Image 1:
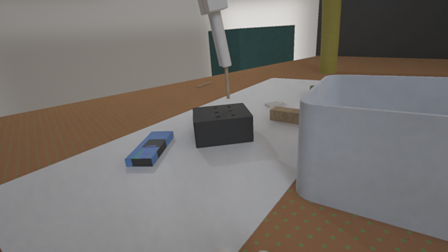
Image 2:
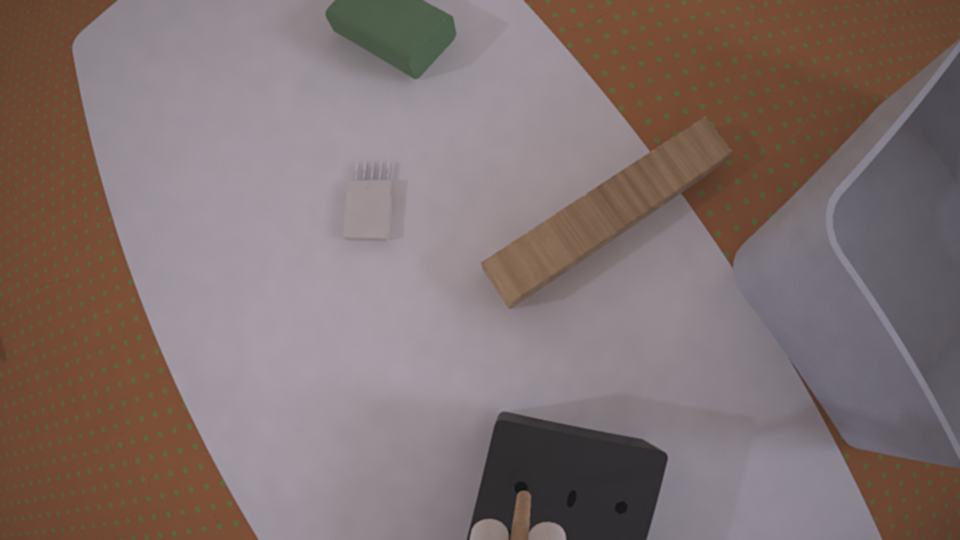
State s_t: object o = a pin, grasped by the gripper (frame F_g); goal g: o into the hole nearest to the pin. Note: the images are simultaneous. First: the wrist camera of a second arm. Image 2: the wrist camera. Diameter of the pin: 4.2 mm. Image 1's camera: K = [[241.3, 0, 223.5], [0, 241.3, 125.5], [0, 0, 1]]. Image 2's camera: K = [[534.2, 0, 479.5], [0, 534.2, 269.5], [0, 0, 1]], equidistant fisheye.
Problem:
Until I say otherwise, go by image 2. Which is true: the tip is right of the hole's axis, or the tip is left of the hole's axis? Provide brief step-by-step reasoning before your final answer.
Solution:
Tip at [523, 497], hole at [520, 488]
Gap along the axis ≈ 11.4 mm
Pushed straight in, it lands at [523, 489]
Its miss has a component of 2.8 px right
Scale that way ≈ 3.05 px/mm
Offset = 2.8 / 3.05 = 0.9 mm
Answer: Right
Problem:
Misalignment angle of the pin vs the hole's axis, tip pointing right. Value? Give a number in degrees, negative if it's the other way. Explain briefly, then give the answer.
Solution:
Tip at [523, 497]
30 mm back along its center line: [520, 524]
If it were straight, that would be at [525, 525]
The difference has a component of 4.2 px left
At about 3.96 px/mm, that's 4.2 / 3.96 = 1.1 mm
Its tail end leans asin(1.1 / 30) = 2° that way, so its tip points right
Answer: 2
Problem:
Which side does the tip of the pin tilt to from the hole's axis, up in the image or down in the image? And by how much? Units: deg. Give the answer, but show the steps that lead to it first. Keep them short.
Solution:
Tip at [523, 497]
30 mm back along its center line: [520, 524]
If it were straight, that would be at [525, 525]
The difference has a component of 0.5 px up in the image
At about 3.64 px/mm, that's 0.5 / 3.64 = 0.1 mm
Its tail end leans asin(0.1 / 30) = 0° that way
Answer: 0°
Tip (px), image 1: [228, 98]
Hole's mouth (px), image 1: [228, 106]
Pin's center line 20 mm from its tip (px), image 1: [227, 82]
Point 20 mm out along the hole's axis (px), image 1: [227, 91]
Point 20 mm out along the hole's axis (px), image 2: [521, 504]
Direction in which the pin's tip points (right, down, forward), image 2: [0.10, 0.18, 0.98]
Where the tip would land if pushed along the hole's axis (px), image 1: [228, 107]
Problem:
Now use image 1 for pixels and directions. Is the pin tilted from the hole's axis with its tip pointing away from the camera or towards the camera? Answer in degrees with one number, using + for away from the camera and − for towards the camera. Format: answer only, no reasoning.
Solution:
-2
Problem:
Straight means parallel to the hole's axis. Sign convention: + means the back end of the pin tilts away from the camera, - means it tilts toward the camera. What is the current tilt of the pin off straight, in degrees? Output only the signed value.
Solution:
+2
